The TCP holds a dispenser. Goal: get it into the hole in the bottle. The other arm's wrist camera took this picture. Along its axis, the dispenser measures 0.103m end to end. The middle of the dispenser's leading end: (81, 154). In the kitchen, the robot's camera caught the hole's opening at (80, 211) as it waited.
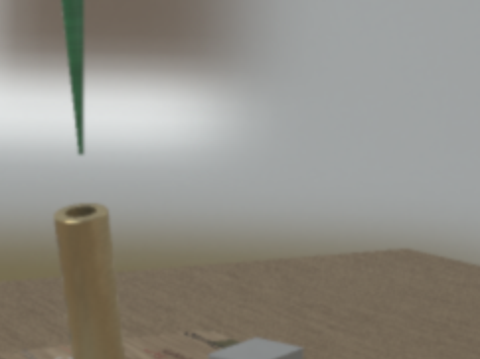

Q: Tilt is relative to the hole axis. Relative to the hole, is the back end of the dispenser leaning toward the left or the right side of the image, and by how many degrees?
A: Toward the right side, 4 degrees
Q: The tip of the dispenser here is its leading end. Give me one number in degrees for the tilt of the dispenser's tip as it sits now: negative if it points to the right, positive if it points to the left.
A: +4°
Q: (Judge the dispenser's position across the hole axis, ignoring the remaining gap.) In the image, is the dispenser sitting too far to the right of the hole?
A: Yes
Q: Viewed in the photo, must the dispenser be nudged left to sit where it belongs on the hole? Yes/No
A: Yes
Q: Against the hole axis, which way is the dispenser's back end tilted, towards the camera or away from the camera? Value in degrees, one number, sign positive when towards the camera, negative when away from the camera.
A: -5
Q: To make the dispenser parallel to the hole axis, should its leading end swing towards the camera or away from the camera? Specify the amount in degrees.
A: 5° away
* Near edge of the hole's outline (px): (81, 217)
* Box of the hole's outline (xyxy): [64, 206, 97, 217]
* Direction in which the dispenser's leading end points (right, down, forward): [0.05, 0.96, 0.27]
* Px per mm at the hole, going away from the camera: 1.1
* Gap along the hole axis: 18 mm
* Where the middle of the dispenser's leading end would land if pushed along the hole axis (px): (87, 211)
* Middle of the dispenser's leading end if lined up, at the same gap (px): (74, 155)
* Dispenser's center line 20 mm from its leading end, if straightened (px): (73, 89)
